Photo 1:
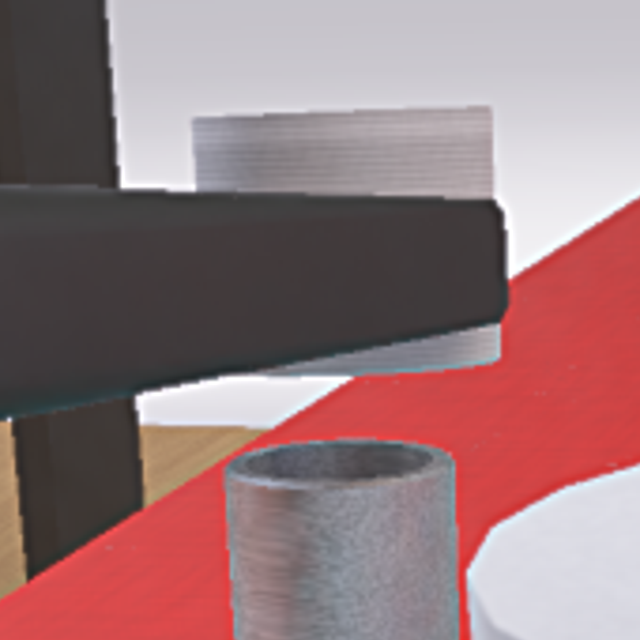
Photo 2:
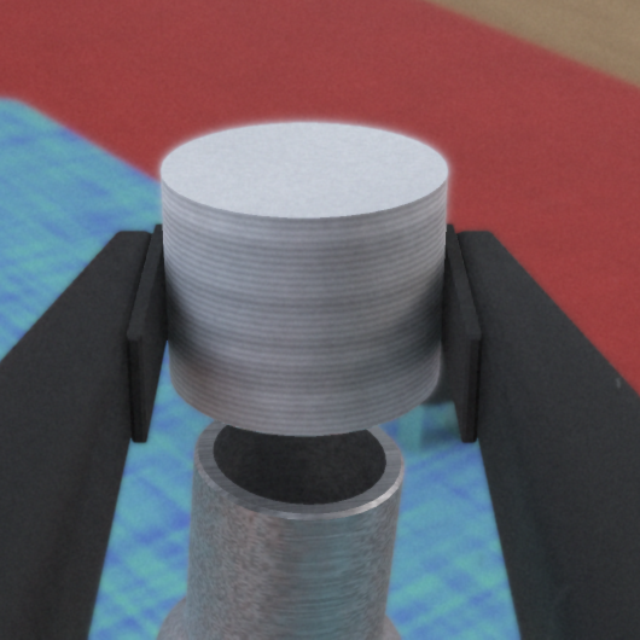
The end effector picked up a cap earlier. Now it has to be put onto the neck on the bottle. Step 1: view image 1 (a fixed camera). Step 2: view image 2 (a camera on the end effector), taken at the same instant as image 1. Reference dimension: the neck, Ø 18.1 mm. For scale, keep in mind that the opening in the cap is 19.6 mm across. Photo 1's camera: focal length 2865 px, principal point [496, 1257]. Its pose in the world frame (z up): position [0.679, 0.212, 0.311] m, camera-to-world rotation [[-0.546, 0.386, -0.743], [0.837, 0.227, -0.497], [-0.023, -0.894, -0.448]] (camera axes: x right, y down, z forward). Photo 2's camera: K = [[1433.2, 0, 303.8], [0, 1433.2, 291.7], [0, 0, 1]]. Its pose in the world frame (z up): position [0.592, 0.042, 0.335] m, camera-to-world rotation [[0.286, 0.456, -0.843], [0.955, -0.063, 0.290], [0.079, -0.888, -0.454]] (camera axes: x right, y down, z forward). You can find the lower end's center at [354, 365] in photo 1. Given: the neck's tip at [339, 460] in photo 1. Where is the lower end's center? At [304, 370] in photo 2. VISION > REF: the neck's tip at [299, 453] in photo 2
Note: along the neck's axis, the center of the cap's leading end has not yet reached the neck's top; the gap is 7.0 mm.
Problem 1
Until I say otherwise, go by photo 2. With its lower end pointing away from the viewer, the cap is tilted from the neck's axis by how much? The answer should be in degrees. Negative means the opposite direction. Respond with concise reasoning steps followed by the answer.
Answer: If it were straight, the cap would be seen about 60° from end-on
It's seen about 63° from end-on
Its tail end leans 63 - 60 = 3° away from the viewer, so its lower end points toward the viewer
Answer: -3

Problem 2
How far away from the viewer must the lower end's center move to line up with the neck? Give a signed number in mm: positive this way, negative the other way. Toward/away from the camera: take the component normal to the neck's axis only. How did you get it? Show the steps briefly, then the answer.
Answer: Photo 2: lower end at [304, 370], neck at [299, 453]
Photo 1: lower end at [354, 365], neck at [339, 460]
Let g be the gap along the axis, d the offset away from photo 2's camera, and s the offset to the right in photo 2
s ≈ -0.3 mm
In photo 2 it looks 7.0 mm out along the axis: 0.83 g + 0.55 d = 7.0
In photo 1 it looks 1.6 mm across the axis (right is positive): 0.83 d + 0.56 s = 1.6
Solving: g = 7.0 mm, d = 2.1 mm
Answer: -2.1

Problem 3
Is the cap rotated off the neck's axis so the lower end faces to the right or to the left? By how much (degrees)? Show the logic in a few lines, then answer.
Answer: Lower end at [304, 370]
10 mm back along its center line: [304, 261]
If it were straight, that would be at [314, 264]
The difference has a component of 10.0 px to the left
At about 12.27 px/mm, that's 10.0 / 12.27 = 0.8 mm
Its tail end leans asin(0.8 / 10) = 5° that way, so its lower end points to the right
Answer: Right, 5°
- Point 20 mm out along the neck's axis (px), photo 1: [326, 189]
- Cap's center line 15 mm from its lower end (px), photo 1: [344, 158]
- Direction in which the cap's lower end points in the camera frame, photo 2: [0.00, 0.91, 0.41]
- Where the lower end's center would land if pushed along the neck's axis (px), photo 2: [297, 439]
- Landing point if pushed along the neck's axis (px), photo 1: [358, 456]
